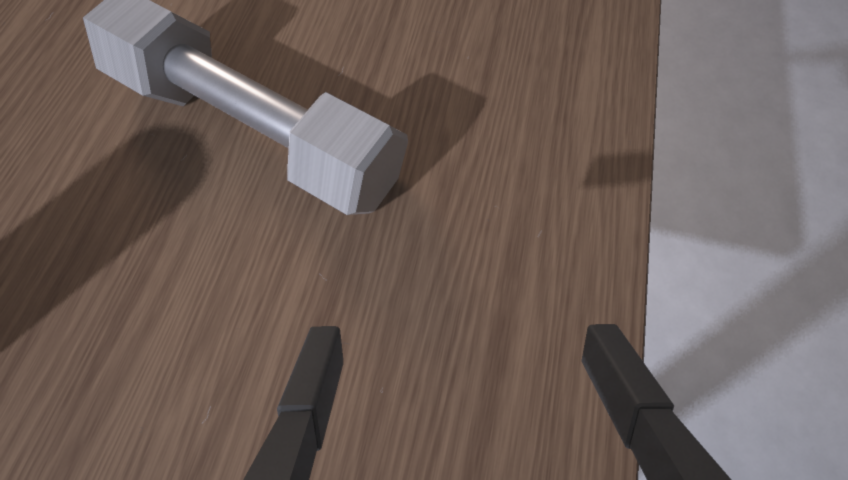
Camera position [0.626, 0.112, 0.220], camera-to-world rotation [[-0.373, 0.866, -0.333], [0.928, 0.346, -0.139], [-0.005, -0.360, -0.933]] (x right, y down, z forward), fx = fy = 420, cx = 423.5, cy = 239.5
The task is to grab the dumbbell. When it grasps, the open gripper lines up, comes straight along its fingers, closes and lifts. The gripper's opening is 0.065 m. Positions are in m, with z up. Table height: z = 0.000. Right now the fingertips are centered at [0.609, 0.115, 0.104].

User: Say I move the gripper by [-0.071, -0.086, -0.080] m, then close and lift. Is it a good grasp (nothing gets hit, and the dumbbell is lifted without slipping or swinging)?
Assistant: No

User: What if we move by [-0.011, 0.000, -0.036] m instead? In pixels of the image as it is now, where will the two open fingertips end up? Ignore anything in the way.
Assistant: [374, 329] and [555, 328]

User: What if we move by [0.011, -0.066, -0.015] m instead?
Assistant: [149, 305] and [354, 304]

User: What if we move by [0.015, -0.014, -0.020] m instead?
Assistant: [293, 383] and [504, 381]

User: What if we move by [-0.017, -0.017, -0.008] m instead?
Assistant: [321, 275] and [532, 273]

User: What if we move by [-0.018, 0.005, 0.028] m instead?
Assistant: [375, 260] and [670, 258]

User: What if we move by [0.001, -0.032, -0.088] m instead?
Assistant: [315, 344] and [452, 343]

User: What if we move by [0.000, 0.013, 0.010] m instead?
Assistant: [384, 361] and [653, 359]

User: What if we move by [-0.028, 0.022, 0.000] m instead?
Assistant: [455, 282] and [684, 280]
